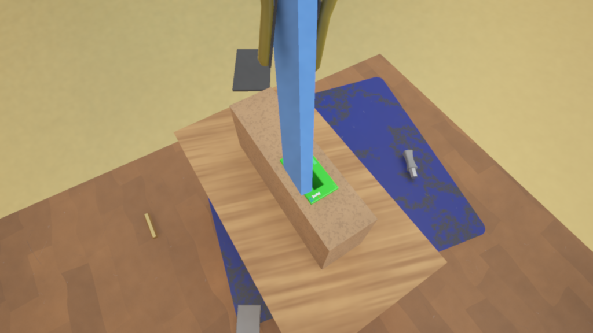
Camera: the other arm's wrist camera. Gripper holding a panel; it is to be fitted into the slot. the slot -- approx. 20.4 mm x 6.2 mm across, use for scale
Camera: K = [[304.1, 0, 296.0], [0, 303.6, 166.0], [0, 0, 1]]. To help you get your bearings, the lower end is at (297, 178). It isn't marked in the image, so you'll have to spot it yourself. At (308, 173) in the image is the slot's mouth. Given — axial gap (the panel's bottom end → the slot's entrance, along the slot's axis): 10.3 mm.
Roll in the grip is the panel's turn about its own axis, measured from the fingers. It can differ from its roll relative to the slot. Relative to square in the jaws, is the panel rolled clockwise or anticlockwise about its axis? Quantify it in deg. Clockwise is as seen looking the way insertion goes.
26° anticlockwise
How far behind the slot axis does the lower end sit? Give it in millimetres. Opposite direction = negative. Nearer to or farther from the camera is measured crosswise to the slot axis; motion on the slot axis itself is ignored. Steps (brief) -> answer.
Lower end at (297, 178), slot at (308, 173)
Gap along the axis ≈ 10.3 mm
Pushed straight in, it lands at (297, 187)
Its miss has a component of 15.6 px toward the viewer
Scale that way ≈ 1.63 px/mm
Offset = 15.6 / 1.63 = 9.6 mm
So: -9.6
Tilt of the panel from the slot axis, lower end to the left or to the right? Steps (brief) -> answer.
Lower end at (297, 178)
50 mm back along its center line: (294, 98)
If it were straight, that would be at (299, 115)
The difference has a component of 5.9 px to the left
At about 2.69 px/mm, that's 5.9 / 2.69 = 2.2 mm
Its tail end leans asin(2.2 / 50) = 3° that way, so its lower end points to the right
So: Right
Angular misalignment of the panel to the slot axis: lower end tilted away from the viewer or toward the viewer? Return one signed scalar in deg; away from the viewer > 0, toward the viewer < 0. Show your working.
If it were straight, the panel would be seen about 28° from end-on
It's seen about 38° from end-on
Its tail end leans 38 - 28 = 10° away from the viewer, so its lower end points toward the viewer
So: -10
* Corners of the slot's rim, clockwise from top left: (293, 162), (303, 157), (323, 184), (314, 189)
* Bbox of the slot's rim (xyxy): [293, 157, 323, 189]
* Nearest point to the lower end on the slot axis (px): (309, 163)
